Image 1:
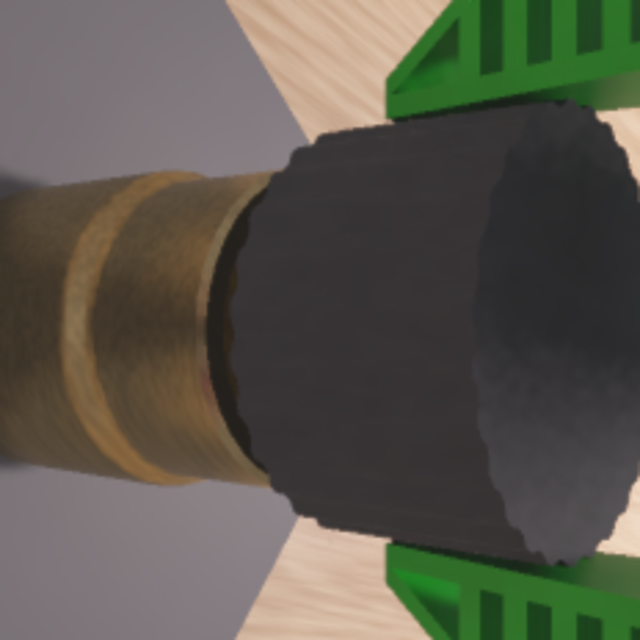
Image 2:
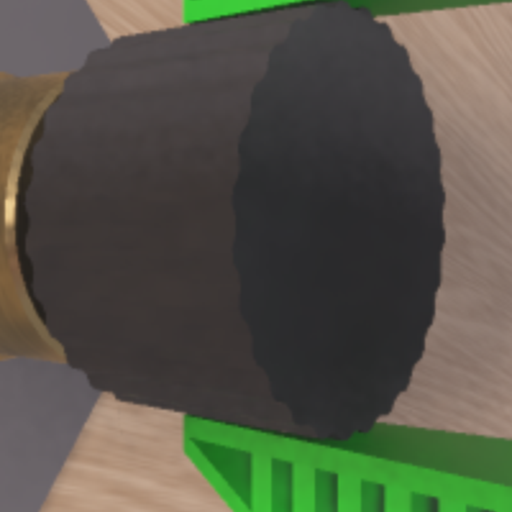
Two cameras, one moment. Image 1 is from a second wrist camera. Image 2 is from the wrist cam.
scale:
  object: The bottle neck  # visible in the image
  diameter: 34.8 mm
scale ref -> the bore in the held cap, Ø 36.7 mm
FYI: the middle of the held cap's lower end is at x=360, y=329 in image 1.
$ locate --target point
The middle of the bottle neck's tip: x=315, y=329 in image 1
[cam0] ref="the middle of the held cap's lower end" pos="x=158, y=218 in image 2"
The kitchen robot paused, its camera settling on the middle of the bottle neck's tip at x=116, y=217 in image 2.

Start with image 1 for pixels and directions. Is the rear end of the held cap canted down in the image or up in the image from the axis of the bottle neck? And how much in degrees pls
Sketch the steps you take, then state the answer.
Leading end at x=360, y=329
20 mm back along its center line: x=541, y=332
If it were straight, that would be at x=537, y=331
The difference has a component of 0.1 px down in the image
At about 10.99 px/mm, that's 0.1 / 10.99 = 0.0 mm
Its rear end leans asin(0.0 / 20) = 0° that way
Final answer: 0°
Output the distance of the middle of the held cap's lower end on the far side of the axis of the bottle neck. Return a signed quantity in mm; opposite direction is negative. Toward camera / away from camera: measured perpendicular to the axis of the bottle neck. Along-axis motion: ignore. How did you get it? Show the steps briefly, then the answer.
Image 1: leading end at x=360, y=329, bottle neck at x=315, y=329
Image 2: leading end at x=158, y=218, bottle neck at x=116, y=217
Let g be the gap along the axis, d the offset away from image 1's camera, and s the offset downward in image 1
s ≈ 0.0 mm
In image 1 it looks 4.7 mm out along the axis: 0.78 g + 0.63 d = 4.7
In image 2 it looks 4.7 mm out along the axis: 0.78 g - 0.63 d = 4.7
Solving: g = 6.0 mm, d = 0.0 mm
Final answer: 0.0
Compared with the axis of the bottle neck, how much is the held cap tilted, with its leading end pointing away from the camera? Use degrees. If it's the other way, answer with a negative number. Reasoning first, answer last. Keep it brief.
If it were straight, the held cap would be seen about 54° from end-on
It's seen about 56° from end-on
Its rear end leans 56 - 54 = 2° farther from the camera, so its leading end points closer to the camera
Final answer: -2
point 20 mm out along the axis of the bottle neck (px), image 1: x=479, y=331
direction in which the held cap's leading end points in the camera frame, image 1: [-0.77, 0.00, 0.63]
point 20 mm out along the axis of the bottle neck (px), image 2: x=268, y=219
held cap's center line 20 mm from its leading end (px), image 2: x=319, y=220
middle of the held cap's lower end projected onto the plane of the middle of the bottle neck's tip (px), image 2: x=116, y=217
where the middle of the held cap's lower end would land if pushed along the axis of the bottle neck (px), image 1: x=315, y=329
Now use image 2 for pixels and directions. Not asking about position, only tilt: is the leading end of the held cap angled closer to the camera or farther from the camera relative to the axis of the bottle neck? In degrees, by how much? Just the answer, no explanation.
farther, 2°
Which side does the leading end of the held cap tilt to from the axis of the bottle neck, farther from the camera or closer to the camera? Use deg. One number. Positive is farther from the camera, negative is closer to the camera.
2
